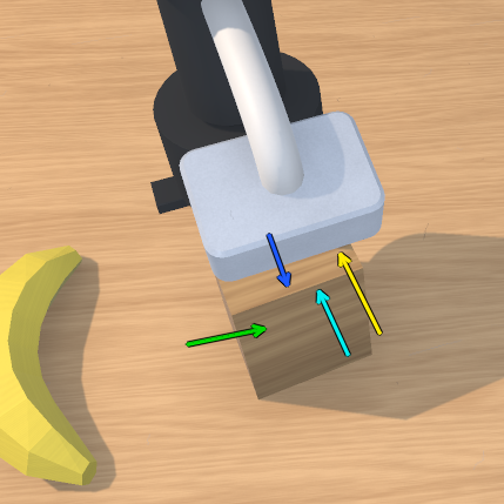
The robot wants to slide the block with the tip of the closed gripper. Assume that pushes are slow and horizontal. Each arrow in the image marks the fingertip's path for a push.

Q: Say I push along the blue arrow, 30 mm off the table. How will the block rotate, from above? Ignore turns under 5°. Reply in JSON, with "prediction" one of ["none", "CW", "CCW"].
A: {"prediction": "none"}

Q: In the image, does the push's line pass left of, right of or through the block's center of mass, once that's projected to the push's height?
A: Through it

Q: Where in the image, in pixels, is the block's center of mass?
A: [290, 295]

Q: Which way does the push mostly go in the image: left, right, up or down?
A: down

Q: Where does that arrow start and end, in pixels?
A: From [269, 235] to [287, 284]
